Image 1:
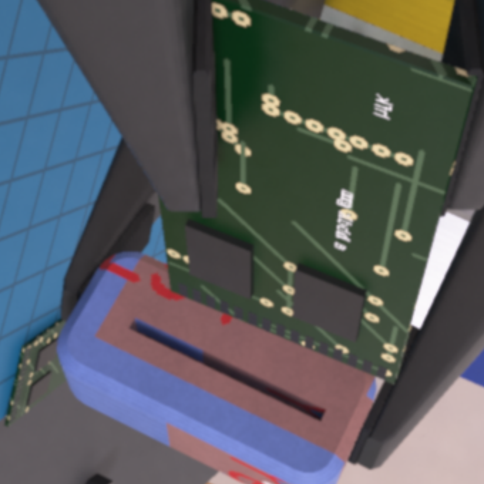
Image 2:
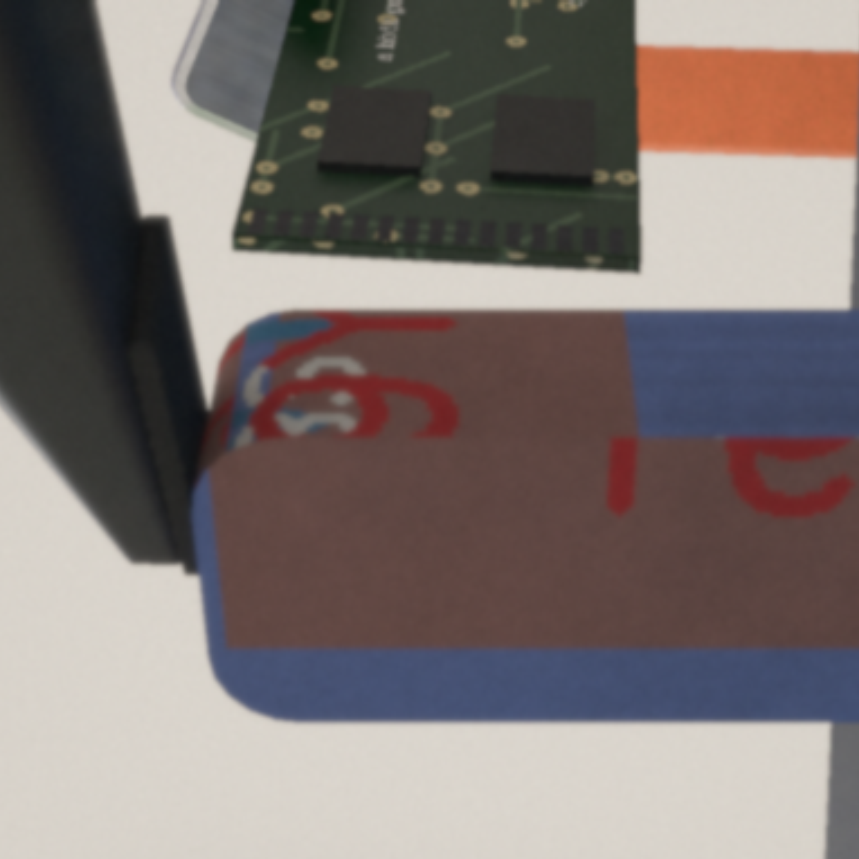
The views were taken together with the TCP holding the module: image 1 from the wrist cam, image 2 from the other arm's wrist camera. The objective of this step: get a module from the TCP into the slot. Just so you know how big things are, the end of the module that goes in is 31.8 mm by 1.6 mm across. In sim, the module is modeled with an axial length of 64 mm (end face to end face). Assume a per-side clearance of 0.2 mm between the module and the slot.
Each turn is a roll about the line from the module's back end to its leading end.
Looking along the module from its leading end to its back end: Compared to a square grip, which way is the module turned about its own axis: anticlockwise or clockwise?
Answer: anticlockwise
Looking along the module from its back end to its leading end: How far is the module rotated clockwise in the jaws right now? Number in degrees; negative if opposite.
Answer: 25
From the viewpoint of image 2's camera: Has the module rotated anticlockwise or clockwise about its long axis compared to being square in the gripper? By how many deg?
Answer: anticlockwise, 25°
